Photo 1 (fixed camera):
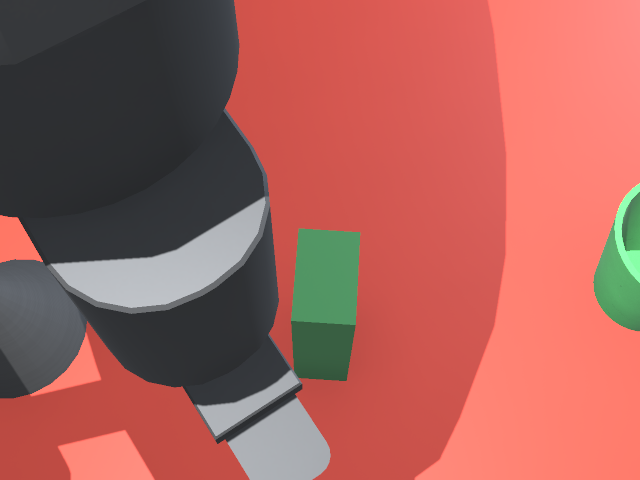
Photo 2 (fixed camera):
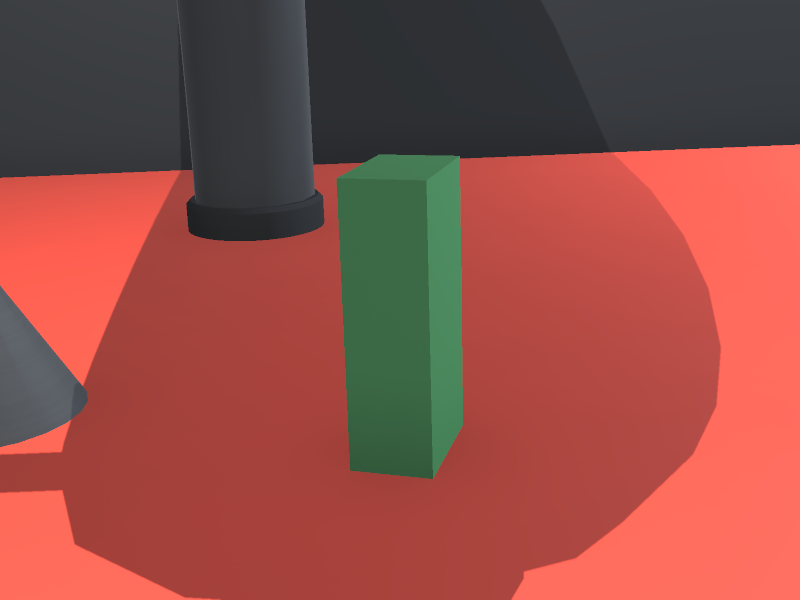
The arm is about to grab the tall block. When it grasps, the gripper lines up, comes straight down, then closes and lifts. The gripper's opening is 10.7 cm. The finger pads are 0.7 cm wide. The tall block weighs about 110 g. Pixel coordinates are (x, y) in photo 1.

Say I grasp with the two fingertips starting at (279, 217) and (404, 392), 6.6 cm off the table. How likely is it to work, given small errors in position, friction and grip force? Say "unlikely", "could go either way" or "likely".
could go either way
